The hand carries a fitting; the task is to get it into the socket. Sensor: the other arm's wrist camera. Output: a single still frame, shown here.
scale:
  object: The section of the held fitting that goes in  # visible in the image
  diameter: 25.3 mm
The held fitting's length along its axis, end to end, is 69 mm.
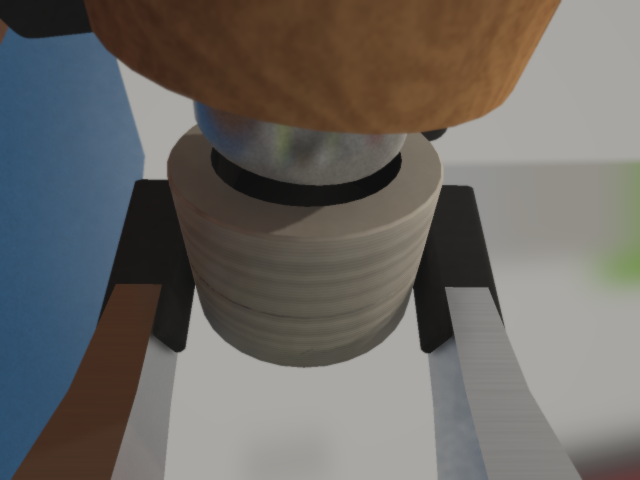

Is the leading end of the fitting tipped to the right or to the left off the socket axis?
left
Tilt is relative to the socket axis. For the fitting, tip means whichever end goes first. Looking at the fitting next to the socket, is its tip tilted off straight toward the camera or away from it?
Its tip is tilted off away from the camera.
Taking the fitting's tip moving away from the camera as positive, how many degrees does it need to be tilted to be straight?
-7°
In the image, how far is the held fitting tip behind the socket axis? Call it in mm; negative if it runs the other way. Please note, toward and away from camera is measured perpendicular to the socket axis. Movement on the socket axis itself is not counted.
-2.7
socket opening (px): (307, 150)
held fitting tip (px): (301, 120)
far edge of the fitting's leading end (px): (303, 75)
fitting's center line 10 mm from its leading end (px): (312, 36)
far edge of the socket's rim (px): (307, 111)
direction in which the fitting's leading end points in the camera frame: [-0.15, 0.66, 0.74]
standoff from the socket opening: 5.5 mm
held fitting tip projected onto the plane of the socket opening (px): (301, 160)
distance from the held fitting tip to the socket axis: 2.8 mm
